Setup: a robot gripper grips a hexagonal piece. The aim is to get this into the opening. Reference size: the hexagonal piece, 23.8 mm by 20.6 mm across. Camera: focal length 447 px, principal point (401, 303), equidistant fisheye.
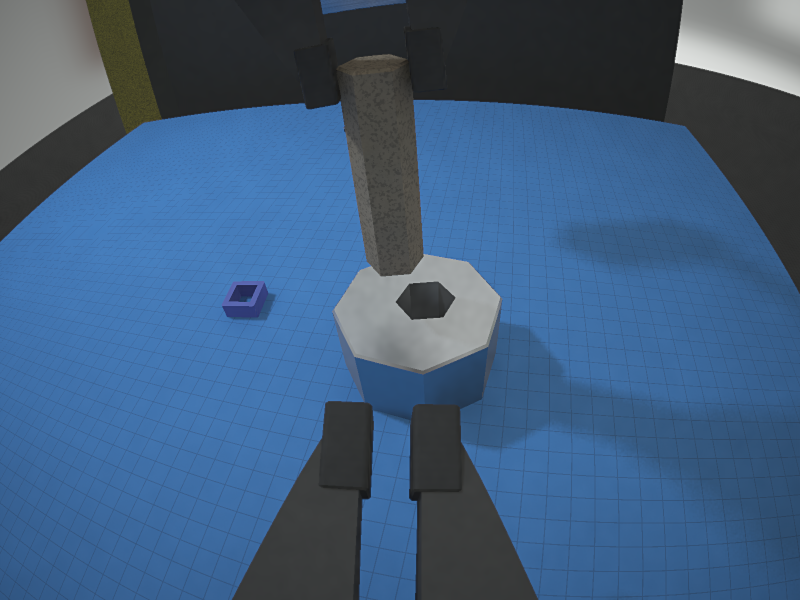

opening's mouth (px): (425, 299)
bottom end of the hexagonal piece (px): (395, 260)
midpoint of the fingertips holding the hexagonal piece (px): (376, 92)
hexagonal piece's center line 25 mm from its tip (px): (389, 210)
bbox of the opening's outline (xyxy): [397, 281, 454, 319]
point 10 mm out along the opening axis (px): (424, 283)
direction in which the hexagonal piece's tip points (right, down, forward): [0.08, 0.70, 0.71]
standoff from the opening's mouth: 25 mm
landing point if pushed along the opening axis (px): (399, 303)
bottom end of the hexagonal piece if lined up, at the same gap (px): (423, 256)

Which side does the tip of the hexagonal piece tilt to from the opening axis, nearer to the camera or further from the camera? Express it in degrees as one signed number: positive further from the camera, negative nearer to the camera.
1

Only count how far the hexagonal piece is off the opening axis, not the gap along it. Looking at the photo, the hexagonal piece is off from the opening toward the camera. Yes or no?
Yes
